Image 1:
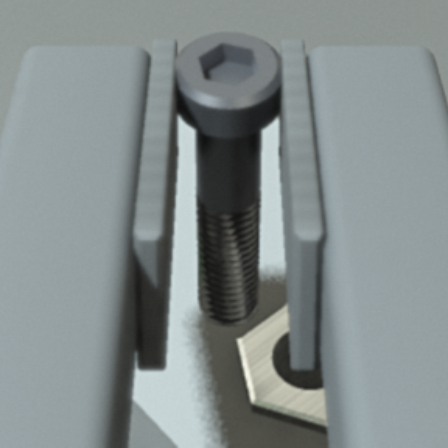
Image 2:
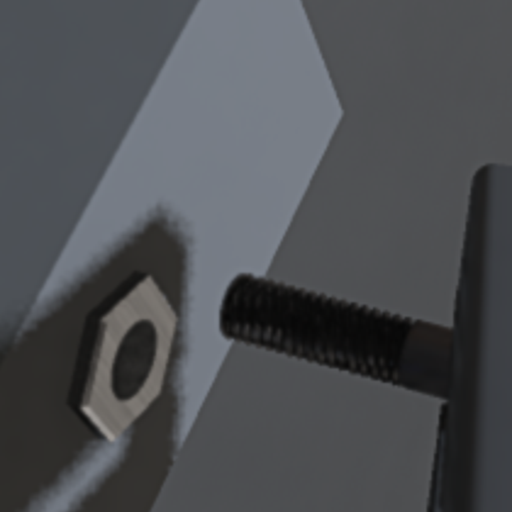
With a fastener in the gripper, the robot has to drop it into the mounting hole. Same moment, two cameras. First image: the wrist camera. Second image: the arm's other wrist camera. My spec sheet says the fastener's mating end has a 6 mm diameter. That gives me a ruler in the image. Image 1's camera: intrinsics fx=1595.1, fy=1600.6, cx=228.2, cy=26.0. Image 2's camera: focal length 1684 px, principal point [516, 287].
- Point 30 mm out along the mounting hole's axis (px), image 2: [447, 457]
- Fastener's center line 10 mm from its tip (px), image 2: [342, 334]
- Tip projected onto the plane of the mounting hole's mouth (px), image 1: [228, 358]
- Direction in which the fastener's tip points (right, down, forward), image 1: [0.00, 0.74, 0.67]
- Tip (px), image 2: [233, 305]
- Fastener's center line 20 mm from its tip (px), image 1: [228, 160]
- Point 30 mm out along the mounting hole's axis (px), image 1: [321, 161]
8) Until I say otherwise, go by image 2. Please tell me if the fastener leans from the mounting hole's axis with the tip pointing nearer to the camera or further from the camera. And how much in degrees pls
2° nearer
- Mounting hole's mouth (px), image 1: [309, 357]
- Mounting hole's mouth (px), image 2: [134, 360]
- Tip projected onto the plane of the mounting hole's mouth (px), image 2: [138, 276]
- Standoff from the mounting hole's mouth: 9.3 mm
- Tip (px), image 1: [228, 303]
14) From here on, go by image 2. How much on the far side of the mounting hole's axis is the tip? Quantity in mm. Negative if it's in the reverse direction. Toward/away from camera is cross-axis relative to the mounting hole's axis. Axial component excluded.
-4.1
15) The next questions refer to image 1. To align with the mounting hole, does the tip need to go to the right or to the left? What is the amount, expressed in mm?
8.1 mm right
